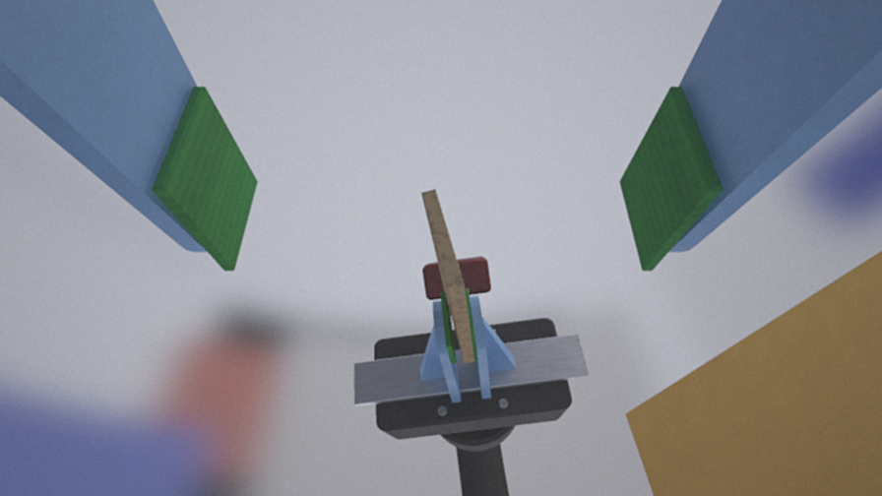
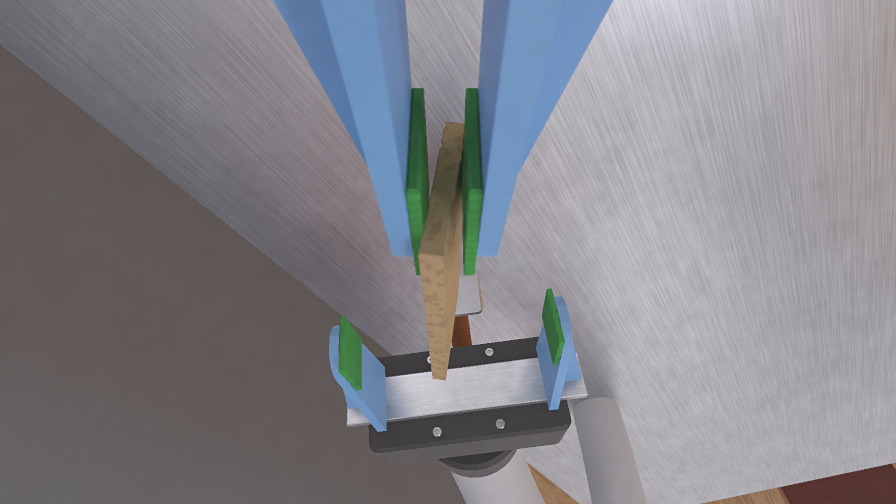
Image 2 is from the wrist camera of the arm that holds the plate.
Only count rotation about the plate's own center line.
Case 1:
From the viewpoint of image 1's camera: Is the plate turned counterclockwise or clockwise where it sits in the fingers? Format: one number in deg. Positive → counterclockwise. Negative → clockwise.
8
